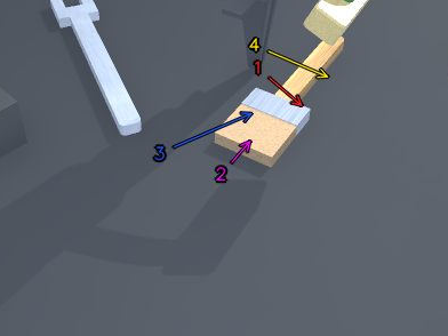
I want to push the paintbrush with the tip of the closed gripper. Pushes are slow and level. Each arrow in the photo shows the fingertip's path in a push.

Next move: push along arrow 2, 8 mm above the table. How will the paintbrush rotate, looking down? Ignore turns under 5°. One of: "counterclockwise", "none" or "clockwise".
none
